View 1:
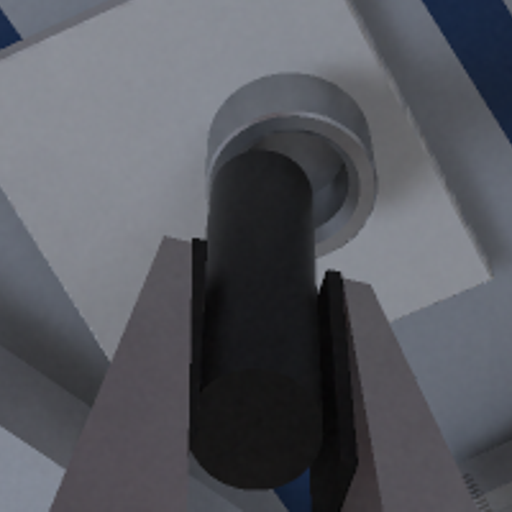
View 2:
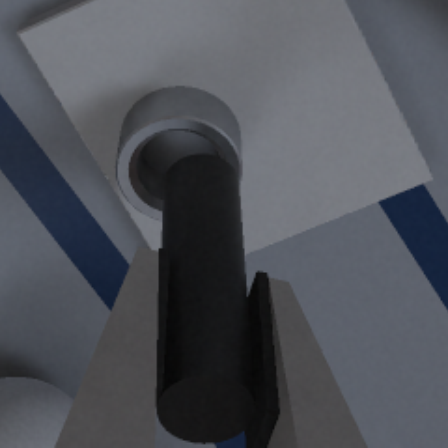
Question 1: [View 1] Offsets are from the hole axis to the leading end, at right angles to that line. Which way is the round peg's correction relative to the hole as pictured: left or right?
Right
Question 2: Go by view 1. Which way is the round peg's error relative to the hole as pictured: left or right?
Left
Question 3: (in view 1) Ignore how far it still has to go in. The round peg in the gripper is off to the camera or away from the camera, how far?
To the camera, 0.7 mm.
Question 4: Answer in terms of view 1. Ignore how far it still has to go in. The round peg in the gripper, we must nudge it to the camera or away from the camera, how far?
Away from the camera, 0.7 mm.
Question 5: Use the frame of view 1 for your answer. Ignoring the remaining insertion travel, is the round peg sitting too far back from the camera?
No.
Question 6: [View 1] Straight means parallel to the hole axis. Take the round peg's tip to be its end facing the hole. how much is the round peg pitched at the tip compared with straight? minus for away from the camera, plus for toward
-5°
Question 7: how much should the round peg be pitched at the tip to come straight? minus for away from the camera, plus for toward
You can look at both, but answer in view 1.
+5°
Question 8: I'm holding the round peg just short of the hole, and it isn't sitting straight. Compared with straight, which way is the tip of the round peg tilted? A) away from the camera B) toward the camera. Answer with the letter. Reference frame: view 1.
A
